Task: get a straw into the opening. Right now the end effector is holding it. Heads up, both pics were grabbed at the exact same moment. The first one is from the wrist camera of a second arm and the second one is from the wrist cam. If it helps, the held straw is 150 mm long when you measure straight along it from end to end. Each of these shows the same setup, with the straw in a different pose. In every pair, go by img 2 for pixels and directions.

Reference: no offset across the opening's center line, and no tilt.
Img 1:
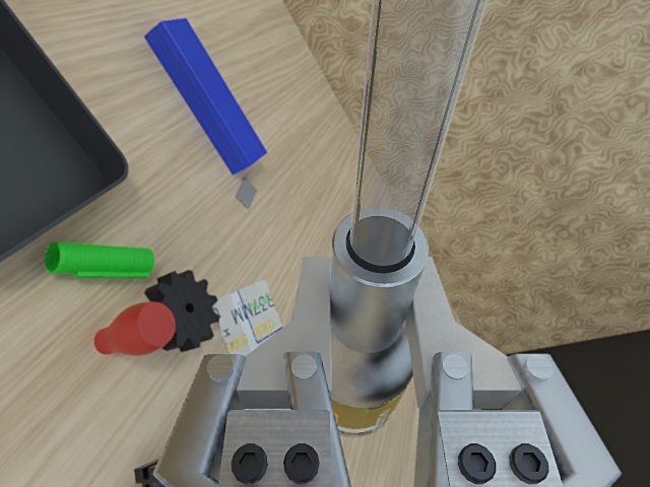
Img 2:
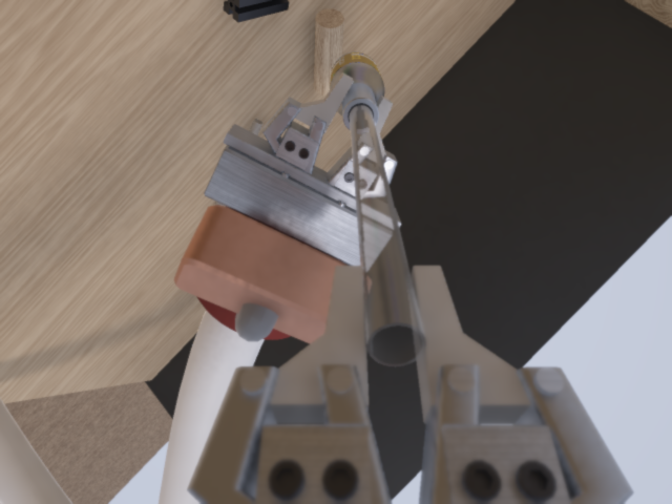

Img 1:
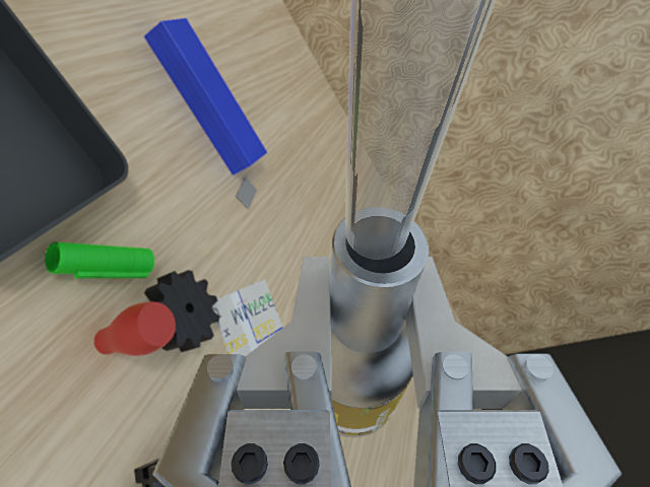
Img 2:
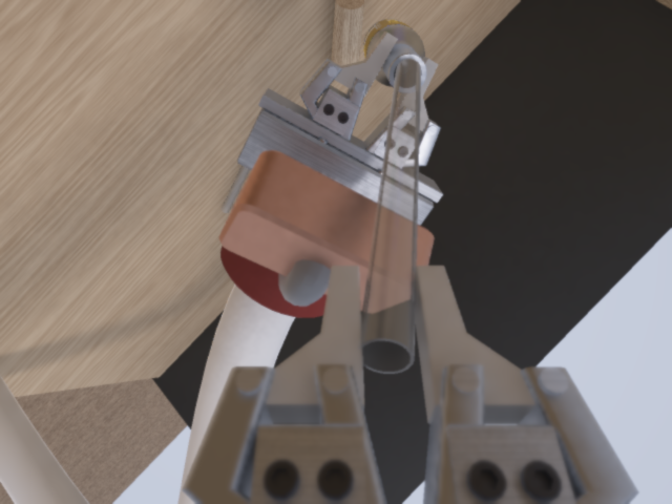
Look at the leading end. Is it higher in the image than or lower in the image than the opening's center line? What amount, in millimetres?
1.6 mm higher
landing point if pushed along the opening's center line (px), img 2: [407, 70]

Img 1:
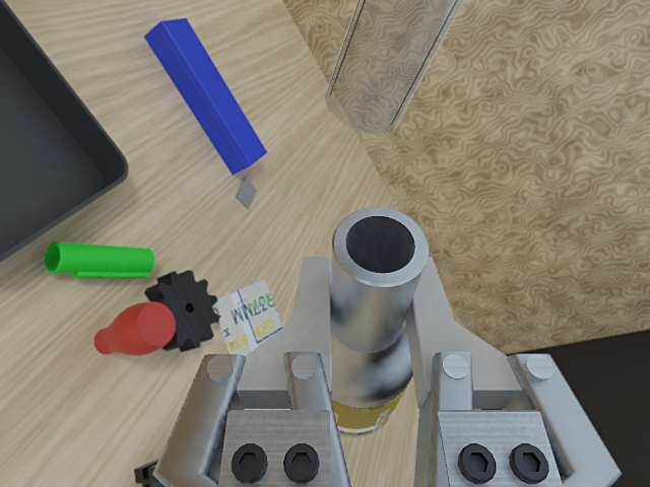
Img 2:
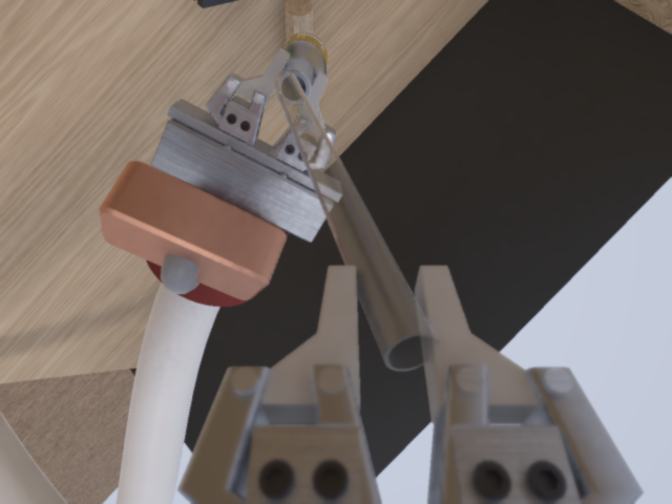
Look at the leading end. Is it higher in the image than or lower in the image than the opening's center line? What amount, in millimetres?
7.5 mm higher
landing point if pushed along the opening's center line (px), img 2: [290, 72]

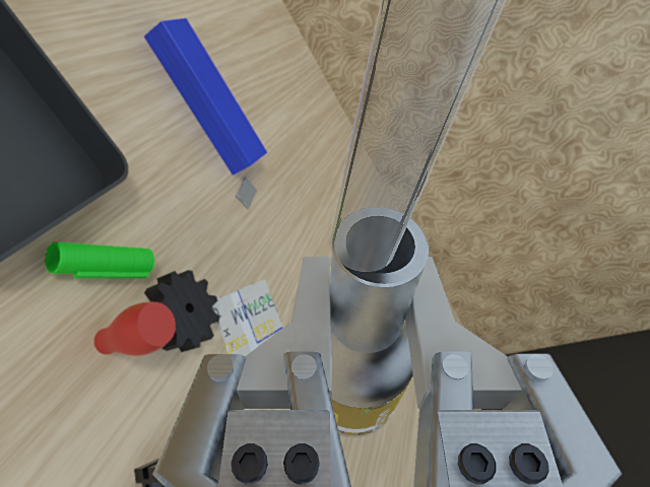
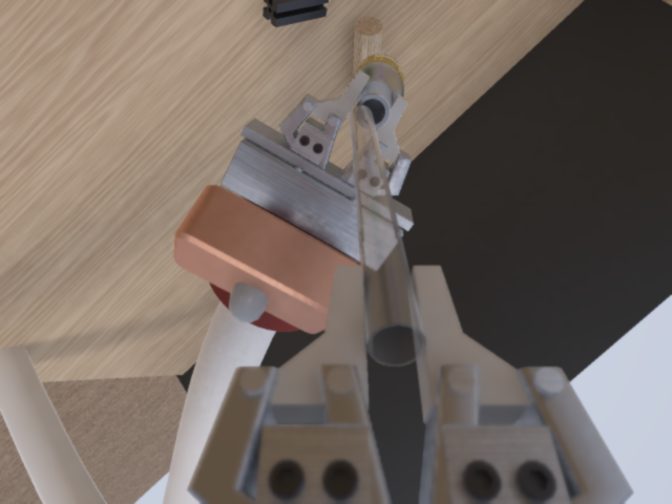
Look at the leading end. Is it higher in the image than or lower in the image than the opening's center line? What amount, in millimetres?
1.2 mm lower
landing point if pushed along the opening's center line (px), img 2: [361, 114]
